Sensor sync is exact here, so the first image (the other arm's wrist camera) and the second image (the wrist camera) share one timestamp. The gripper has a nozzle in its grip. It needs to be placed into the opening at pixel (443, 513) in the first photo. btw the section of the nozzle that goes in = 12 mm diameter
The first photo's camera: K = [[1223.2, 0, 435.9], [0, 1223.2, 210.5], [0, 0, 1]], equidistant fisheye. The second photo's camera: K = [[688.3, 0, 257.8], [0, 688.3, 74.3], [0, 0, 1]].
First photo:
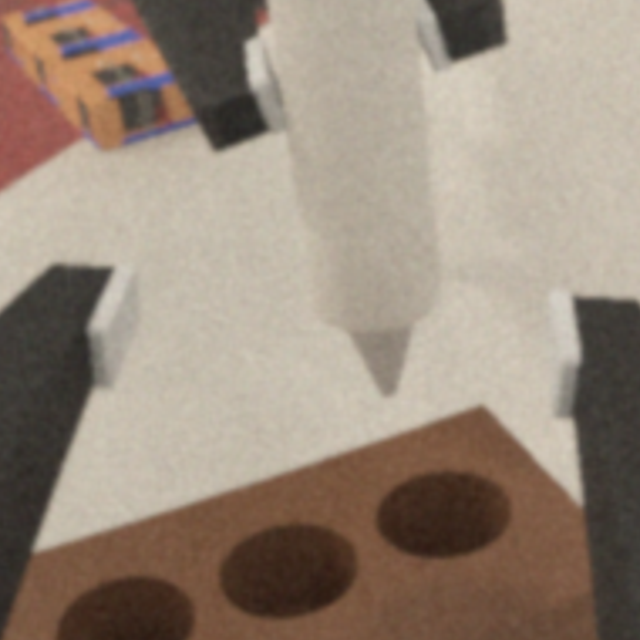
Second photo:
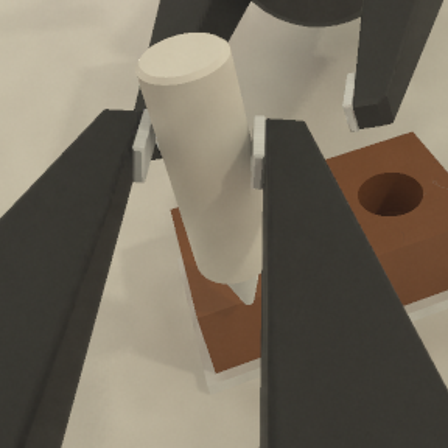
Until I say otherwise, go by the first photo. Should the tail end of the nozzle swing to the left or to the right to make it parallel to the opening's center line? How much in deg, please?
0 degrees
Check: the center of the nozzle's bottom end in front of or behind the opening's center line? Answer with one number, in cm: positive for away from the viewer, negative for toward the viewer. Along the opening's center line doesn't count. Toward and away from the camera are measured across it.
+2.28
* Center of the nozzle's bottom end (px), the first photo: x=388, y=392
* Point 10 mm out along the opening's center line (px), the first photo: x=437, y=453
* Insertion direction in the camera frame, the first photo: [0.08, 0.89, 0.44]
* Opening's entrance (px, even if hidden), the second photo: x=240, y=243
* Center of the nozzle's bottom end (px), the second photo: x=248, y=300
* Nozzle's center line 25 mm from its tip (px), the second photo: x=227, y=223
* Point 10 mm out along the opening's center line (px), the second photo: x=233, y=216
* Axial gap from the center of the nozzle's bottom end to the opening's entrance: 0.44 cm
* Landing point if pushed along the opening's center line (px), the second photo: x=252, y=313
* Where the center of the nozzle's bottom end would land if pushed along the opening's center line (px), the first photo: x=392, y=417
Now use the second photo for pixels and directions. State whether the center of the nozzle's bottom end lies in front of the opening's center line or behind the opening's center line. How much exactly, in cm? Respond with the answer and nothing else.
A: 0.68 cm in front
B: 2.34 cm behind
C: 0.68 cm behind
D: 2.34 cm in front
D
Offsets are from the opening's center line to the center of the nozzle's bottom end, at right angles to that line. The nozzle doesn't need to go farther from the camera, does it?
Yes, it does.
